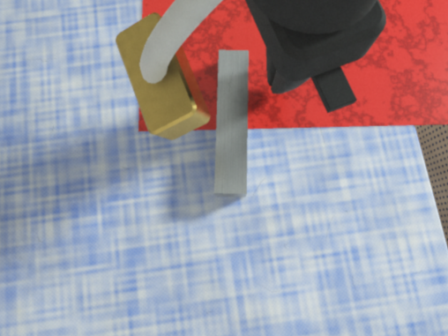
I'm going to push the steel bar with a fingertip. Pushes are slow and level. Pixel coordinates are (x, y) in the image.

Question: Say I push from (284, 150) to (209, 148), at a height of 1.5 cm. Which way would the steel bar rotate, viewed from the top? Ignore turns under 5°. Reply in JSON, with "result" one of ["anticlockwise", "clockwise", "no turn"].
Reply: {"result": "clockwise"}
